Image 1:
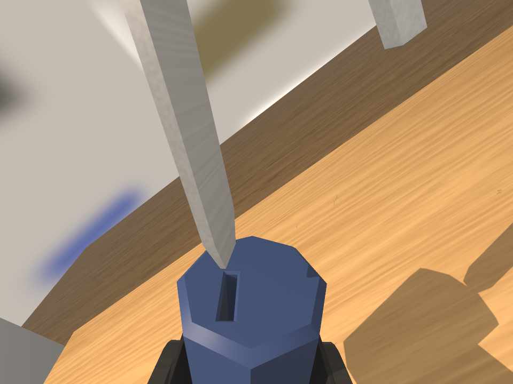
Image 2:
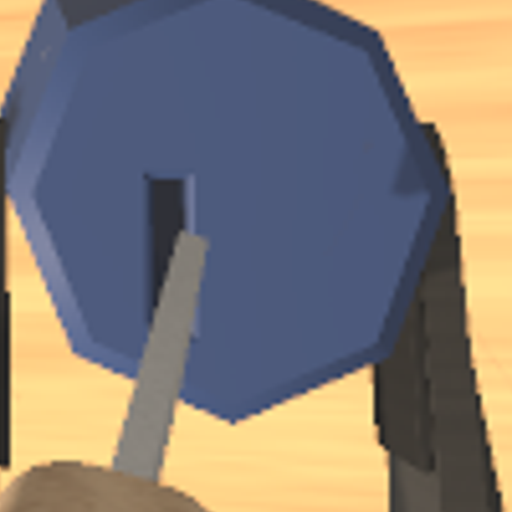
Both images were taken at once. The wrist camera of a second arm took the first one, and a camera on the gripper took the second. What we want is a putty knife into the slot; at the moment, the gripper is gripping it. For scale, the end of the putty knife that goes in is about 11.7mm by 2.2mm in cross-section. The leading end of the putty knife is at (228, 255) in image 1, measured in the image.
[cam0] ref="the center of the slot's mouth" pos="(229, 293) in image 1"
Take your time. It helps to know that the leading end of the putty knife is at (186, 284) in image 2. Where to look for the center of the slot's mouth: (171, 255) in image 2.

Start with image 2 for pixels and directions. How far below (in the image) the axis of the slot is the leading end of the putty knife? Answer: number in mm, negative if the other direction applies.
0.0
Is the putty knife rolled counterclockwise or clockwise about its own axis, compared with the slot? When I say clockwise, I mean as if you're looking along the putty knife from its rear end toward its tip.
clockwise
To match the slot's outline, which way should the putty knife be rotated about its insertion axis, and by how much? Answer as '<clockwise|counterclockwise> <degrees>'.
counterclockwise 11.9
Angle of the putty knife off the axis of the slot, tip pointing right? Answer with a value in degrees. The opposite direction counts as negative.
9.3
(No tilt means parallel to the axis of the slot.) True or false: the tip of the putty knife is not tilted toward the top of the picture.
False
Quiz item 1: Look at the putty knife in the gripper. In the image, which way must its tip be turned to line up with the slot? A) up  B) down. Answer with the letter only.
B
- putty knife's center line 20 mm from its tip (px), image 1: (204, 168)
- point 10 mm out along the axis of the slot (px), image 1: (227, 260)
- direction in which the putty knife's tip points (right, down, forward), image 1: [0.15, 0.87, 0.46]
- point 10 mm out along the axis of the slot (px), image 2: (181, 279)
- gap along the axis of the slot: 11.4 mm
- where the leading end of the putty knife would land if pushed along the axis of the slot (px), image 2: (174, 256)
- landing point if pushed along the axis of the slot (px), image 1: (230, 293)
